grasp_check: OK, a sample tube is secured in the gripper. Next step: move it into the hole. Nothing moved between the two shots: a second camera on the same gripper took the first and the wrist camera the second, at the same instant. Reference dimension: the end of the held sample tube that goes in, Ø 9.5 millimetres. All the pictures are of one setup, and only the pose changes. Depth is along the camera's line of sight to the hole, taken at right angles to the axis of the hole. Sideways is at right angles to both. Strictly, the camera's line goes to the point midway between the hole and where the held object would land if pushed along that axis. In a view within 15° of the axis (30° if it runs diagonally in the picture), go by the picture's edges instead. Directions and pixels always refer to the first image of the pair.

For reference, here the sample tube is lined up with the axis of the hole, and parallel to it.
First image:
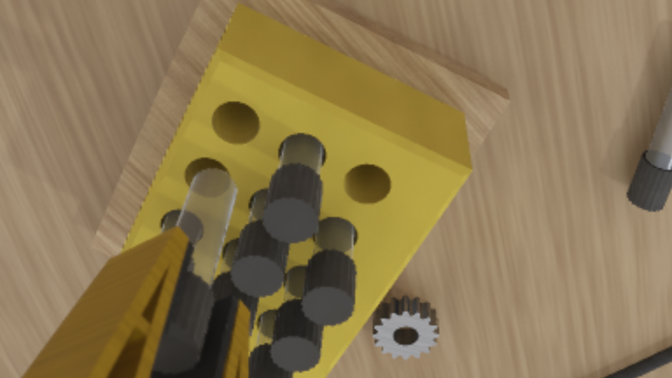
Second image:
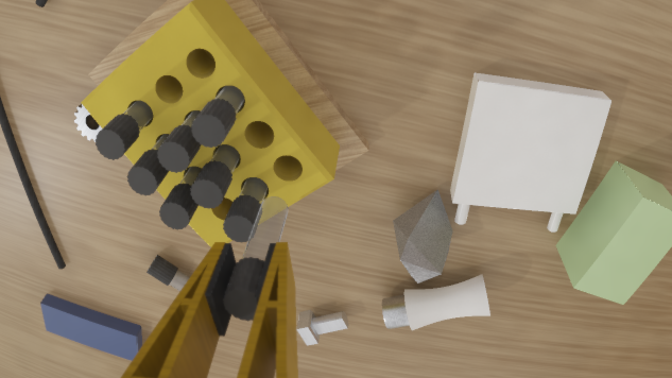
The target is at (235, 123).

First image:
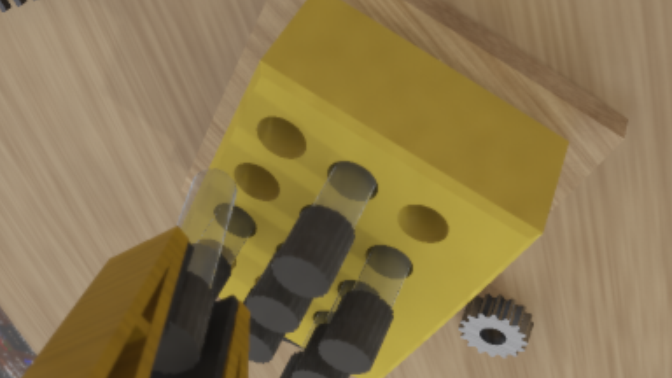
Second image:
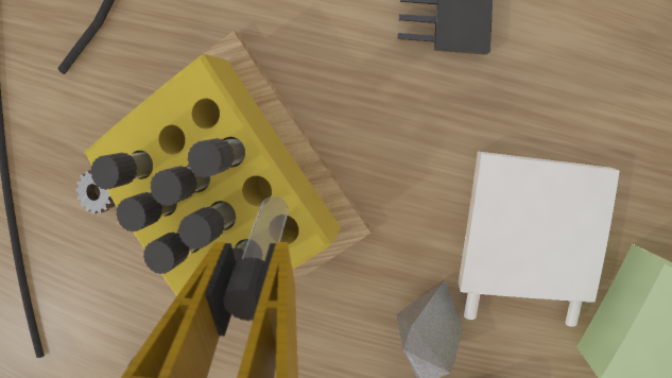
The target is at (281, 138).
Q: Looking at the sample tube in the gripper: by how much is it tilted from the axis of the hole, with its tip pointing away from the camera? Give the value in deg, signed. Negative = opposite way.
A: 21

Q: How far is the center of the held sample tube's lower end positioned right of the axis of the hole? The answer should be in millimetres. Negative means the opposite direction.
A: -5.8
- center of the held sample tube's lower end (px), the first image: (214, 186)
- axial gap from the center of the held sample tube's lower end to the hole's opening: 13.0 mm
